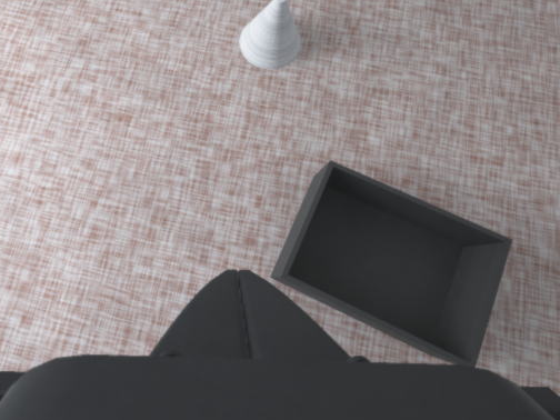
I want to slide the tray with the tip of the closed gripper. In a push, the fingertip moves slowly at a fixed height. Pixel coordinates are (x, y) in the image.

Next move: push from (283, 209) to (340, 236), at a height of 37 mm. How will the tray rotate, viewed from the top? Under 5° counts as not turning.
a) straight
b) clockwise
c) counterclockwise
a
